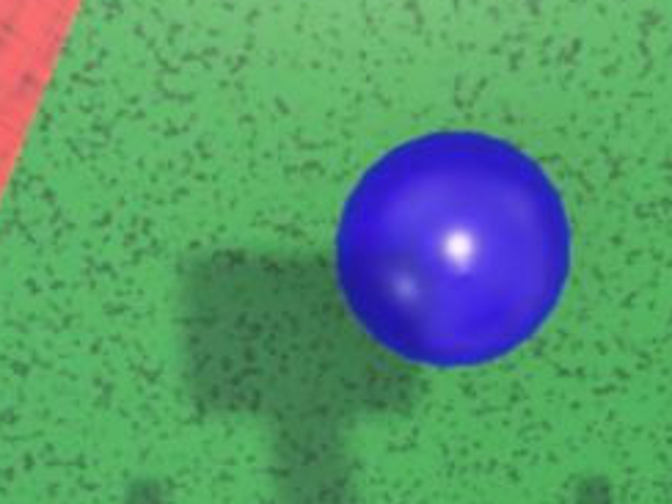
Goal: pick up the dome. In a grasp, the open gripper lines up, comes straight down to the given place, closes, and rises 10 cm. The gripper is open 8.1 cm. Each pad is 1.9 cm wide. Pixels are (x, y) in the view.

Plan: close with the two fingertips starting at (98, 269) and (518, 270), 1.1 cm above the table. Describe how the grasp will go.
A finger hits the dome on the way in.
